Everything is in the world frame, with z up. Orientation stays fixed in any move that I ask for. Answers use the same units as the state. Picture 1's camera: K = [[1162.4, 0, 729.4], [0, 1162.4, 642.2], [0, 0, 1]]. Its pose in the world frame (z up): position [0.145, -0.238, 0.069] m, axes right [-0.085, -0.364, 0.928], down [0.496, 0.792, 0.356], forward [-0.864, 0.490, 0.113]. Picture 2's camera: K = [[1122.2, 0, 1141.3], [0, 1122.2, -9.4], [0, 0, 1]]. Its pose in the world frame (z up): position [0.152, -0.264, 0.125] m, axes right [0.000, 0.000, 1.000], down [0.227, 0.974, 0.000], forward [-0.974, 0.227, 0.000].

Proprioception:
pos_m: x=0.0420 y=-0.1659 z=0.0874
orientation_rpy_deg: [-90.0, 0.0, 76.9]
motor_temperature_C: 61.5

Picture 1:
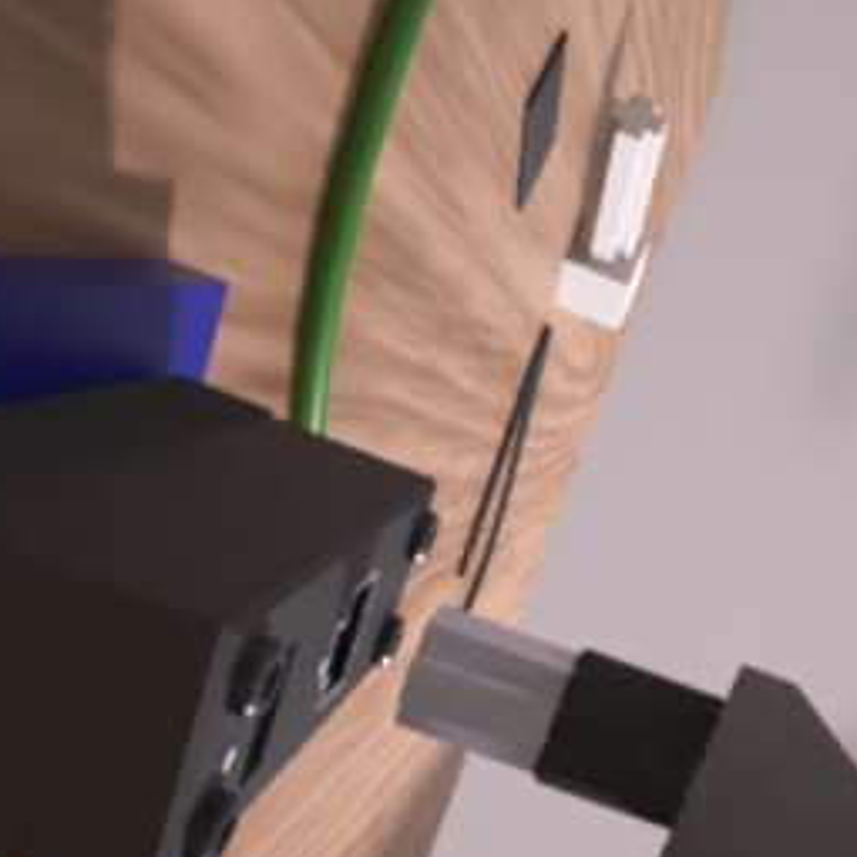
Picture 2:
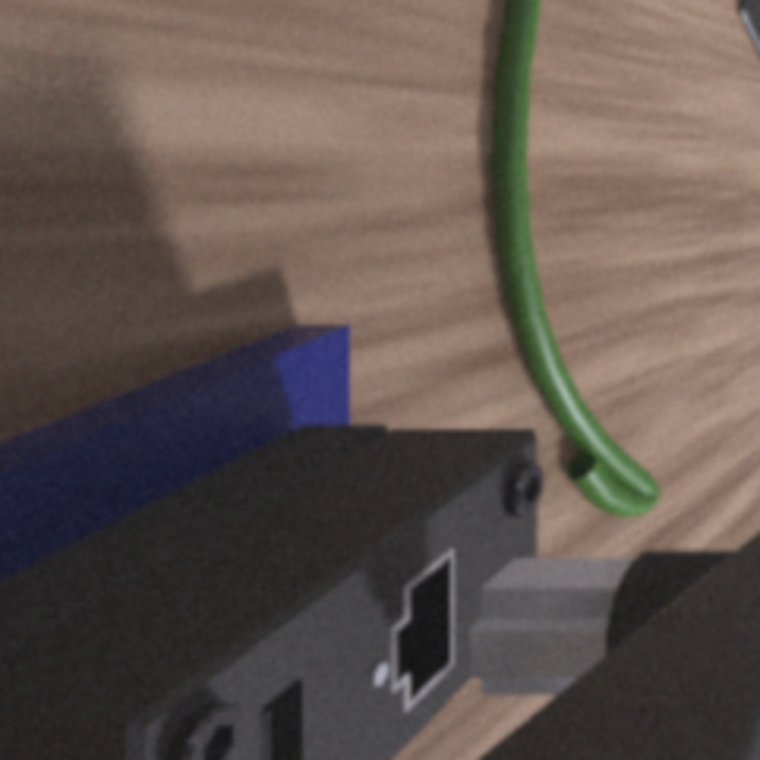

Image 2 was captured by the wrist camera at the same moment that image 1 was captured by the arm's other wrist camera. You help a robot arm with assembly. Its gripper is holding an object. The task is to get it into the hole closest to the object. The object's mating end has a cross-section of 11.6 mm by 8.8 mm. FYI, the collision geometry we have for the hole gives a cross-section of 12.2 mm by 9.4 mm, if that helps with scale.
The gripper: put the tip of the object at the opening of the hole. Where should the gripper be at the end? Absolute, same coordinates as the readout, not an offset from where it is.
x=0.0422 y=-0.1658 z=0.0801

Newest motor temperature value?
61.5 C
